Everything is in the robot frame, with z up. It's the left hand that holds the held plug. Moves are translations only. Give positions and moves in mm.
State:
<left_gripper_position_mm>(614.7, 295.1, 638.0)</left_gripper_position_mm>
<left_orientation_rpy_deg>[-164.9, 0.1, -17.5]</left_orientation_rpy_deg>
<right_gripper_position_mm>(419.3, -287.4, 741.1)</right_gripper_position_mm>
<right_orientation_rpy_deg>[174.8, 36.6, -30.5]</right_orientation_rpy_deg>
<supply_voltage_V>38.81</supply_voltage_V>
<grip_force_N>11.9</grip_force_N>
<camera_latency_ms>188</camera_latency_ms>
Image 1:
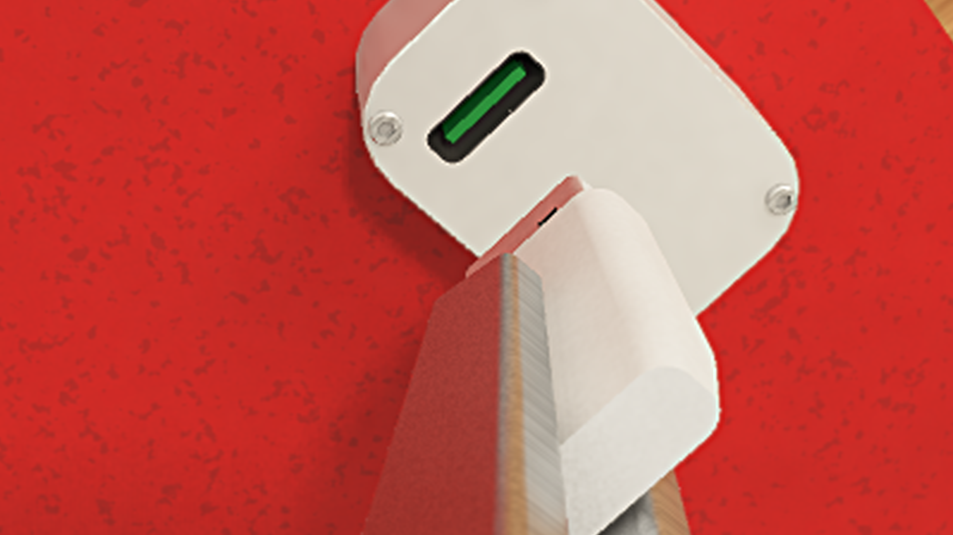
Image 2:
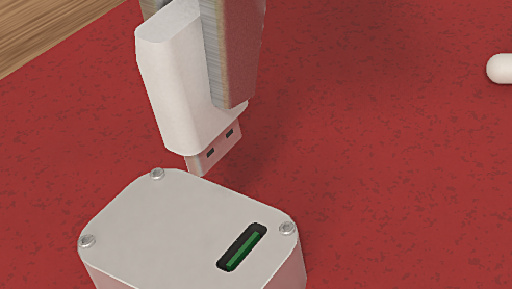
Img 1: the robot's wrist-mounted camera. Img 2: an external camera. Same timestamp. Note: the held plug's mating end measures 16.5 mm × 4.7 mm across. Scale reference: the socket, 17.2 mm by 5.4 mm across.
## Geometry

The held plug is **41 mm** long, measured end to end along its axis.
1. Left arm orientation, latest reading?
[-164.9, 0.1, -17.5]
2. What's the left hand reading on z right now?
638.0 mm
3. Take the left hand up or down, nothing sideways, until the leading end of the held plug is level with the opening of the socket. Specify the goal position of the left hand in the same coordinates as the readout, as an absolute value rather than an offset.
(614.7, 295.1, 601.8)
